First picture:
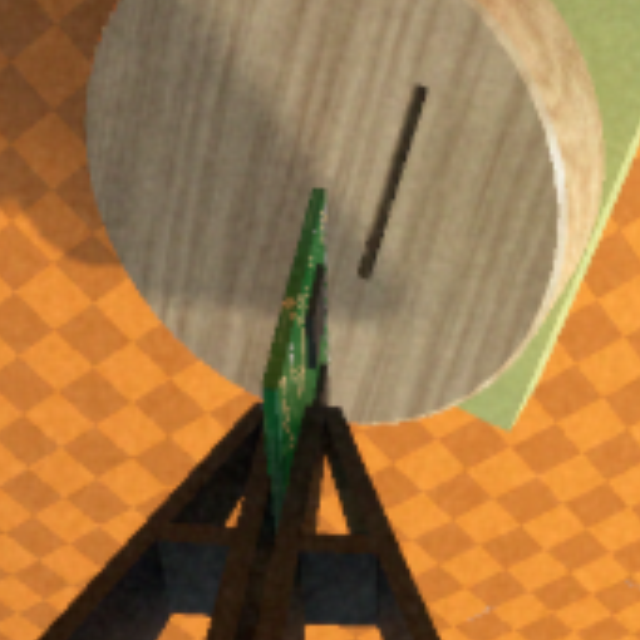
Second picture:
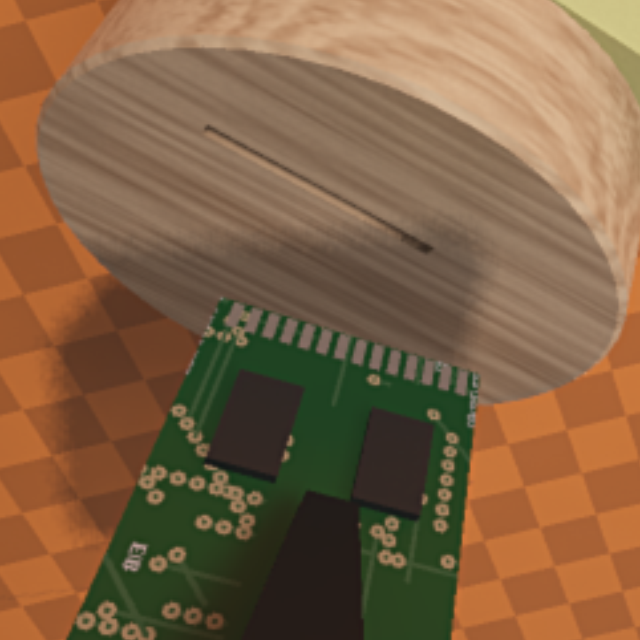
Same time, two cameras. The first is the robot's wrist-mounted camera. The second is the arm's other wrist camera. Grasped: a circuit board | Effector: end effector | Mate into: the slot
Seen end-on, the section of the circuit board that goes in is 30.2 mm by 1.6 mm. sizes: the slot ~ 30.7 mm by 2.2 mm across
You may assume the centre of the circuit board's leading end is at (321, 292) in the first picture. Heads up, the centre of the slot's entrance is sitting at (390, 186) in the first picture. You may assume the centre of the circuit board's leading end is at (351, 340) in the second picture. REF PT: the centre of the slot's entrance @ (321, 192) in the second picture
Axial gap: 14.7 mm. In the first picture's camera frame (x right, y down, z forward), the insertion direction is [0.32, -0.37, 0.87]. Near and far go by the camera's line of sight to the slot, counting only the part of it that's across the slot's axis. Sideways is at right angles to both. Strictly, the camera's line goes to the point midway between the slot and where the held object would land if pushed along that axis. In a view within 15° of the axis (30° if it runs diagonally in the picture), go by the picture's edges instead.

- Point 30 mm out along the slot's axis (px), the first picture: (281, 279)
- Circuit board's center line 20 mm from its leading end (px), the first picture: (302, 388)
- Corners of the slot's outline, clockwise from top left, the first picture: (413, 82), (428, 88), (369, 281), (356, 275)
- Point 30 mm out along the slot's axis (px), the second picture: (210, 432)
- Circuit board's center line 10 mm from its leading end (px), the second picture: (333, 408)
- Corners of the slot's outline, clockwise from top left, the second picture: (207, 124), (434, 248), (426, 254), (201, 133)
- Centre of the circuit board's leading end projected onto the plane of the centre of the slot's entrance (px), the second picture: (393, 233)
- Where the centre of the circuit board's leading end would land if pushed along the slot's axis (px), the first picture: (369, 247)

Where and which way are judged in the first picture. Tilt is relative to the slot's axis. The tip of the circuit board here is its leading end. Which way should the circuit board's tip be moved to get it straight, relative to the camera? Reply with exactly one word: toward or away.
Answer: toward

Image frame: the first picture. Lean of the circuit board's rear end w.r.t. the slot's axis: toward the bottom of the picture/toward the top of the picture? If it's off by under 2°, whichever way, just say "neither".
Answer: Down

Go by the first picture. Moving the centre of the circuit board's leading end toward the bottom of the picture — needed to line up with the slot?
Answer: No

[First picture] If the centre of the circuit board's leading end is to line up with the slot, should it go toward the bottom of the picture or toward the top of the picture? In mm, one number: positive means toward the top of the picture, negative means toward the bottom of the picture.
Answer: +4.4

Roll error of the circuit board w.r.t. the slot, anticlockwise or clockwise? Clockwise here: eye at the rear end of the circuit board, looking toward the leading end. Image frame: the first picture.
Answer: Anticlockwise

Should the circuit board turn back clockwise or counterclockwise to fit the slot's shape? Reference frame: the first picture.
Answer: clockwise

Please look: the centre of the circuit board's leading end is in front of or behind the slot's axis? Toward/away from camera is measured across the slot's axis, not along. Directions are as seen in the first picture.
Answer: Behind
